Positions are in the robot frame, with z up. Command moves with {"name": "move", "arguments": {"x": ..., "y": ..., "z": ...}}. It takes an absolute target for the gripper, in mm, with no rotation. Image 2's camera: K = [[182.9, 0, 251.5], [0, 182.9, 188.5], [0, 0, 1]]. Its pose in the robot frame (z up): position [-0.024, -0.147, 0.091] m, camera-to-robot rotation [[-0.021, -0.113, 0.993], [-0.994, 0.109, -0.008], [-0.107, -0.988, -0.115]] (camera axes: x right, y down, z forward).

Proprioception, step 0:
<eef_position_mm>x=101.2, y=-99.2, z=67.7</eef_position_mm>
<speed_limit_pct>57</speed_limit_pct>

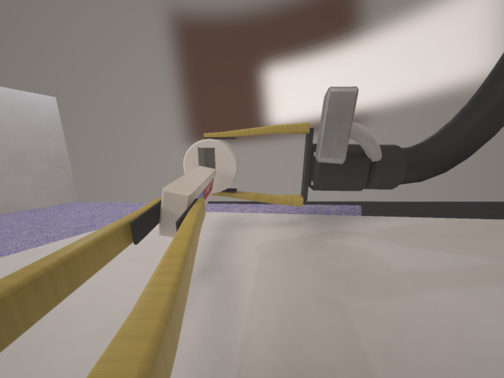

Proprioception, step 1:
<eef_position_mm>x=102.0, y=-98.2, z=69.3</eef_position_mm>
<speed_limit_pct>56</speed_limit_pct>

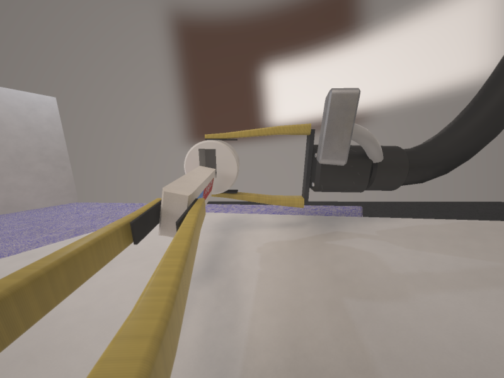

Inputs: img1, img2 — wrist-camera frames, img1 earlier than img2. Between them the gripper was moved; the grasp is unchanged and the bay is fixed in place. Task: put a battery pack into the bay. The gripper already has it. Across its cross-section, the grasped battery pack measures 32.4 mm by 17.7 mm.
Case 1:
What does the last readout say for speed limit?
56%

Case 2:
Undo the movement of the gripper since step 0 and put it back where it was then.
{"name": "move", "arguments": {"x": 101.2, "y": -99.2, "z": 67.7}}
